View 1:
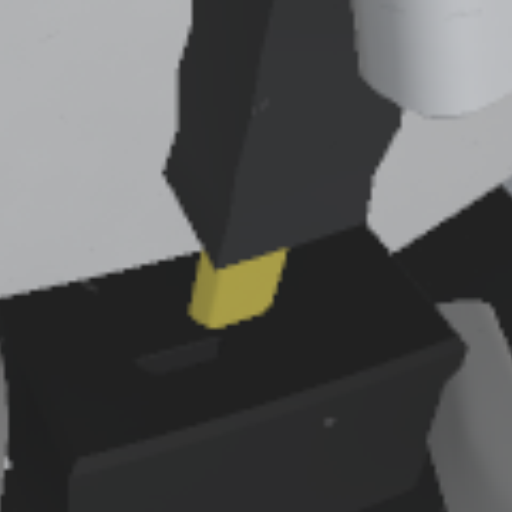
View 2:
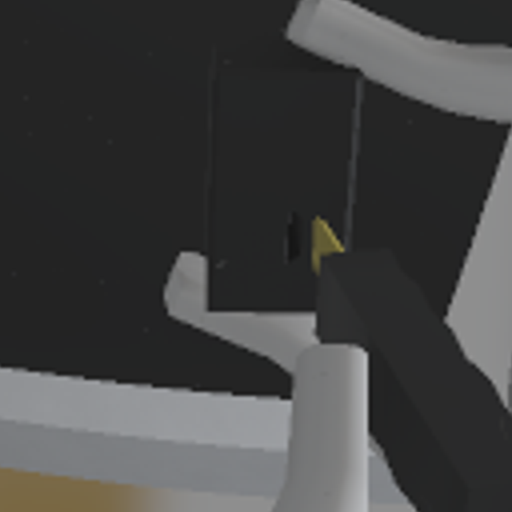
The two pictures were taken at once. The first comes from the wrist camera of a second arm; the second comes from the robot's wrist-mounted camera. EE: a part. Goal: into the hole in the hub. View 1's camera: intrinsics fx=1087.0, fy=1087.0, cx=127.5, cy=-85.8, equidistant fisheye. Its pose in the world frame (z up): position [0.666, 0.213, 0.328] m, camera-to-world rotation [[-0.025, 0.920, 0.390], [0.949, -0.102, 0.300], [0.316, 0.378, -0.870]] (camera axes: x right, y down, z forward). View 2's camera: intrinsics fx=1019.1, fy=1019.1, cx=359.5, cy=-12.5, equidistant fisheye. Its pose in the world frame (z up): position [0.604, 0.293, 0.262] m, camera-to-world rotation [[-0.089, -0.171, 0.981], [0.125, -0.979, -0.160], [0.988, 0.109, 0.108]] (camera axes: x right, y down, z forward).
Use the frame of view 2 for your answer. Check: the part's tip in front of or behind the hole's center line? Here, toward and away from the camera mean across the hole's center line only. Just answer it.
in front
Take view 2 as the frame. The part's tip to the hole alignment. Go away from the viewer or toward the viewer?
away
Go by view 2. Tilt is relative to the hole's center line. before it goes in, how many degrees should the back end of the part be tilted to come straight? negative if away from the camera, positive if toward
+5°
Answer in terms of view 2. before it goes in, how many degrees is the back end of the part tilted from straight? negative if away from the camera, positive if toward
-5°
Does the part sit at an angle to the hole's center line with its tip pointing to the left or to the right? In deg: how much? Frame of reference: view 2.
9 deg left
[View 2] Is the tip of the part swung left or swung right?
It's swung left.
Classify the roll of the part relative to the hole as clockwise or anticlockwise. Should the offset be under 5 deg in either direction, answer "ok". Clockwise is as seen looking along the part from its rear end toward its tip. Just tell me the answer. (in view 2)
ok
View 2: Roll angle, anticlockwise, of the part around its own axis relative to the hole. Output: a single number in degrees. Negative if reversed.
1
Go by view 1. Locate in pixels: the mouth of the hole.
[182, 356]
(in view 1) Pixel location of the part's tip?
[234, 315]
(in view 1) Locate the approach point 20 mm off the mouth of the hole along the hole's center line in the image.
[204, 167]
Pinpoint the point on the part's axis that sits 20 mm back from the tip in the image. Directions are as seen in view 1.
[278, 141]
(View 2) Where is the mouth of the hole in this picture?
[295, 237]
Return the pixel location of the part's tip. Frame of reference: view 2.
[318, 239]
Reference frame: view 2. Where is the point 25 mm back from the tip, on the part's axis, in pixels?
[382, 339]
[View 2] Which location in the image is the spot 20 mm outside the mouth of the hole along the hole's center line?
[310, 306]
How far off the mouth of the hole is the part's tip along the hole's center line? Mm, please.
6.3 mm
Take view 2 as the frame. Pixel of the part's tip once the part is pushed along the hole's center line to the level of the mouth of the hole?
[313, 219]
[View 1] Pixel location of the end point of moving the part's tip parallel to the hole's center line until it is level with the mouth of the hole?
[225, 368]
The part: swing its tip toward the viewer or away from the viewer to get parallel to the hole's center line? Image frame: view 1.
toward
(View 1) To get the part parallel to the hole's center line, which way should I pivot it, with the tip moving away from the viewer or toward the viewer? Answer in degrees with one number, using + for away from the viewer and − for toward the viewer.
-10
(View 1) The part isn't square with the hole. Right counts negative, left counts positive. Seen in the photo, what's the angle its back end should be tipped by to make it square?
3°
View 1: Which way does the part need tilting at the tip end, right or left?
Right
